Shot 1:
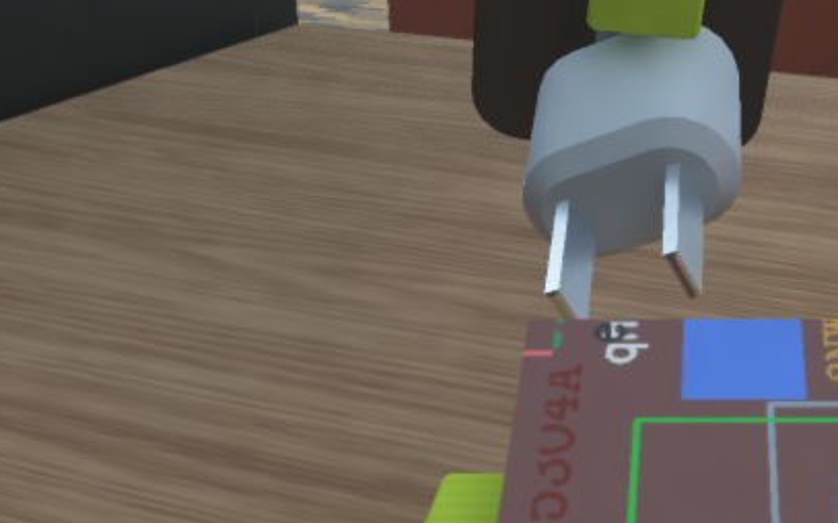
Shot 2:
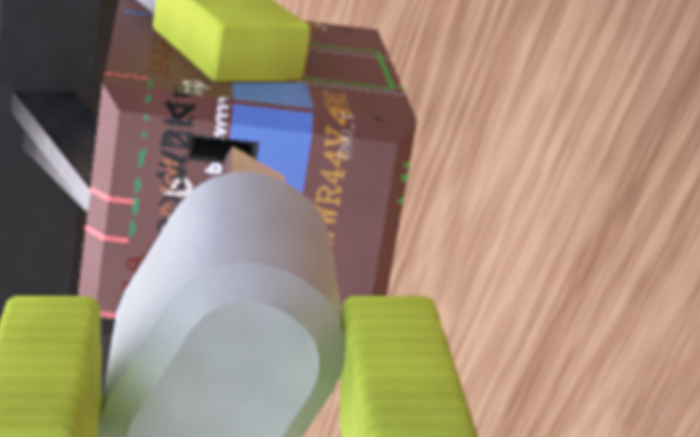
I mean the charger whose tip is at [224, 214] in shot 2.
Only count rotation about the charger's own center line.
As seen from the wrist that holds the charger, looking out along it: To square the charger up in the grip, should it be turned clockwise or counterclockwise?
Counterclockwise
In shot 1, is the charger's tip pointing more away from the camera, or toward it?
Toward
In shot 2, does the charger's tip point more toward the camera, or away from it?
Away
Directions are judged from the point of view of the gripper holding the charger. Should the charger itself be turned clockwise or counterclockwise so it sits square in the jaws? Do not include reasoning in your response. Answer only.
Counterclockwise
